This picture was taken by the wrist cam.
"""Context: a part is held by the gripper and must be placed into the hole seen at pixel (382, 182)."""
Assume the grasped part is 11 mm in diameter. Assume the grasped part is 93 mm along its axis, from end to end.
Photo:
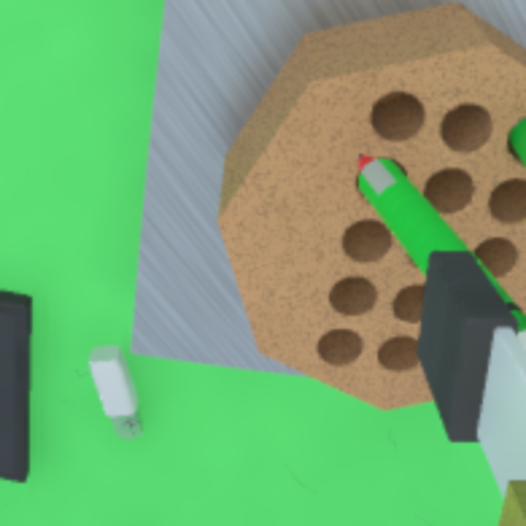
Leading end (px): (360, 155)
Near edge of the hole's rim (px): (377, 159)
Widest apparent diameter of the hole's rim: 52 px
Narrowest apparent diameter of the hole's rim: 46 px
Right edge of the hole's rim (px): (408, 176)
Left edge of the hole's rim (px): (356, 188)
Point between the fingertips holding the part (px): (501, 306)
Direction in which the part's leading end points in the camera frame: [-0.26, -0.47, 0.85]
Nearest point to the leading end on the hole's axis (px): (382, 183)

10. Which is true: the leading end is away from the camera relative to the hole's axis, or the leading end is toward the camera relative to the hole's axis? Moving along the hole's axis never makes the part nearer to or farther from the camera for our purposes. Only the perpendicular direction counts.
Toward

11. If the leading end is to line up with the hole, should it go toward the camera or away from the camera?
Away

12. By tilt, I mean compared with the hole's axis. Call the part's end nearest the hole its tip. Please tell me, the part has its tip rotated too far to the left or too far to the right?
Too far to the left.

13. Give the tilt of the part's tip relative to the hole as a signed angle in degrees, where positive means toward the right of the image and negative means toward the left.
-14°

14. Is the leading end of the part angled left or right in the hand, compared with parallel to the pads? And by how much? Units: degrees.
Left, 15°

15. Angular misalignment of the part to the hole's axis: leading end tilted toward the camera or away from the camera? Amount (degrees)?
Toward, 5°

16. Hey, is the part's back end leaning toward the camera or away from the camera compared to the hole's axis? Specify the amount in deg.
Away, 5°
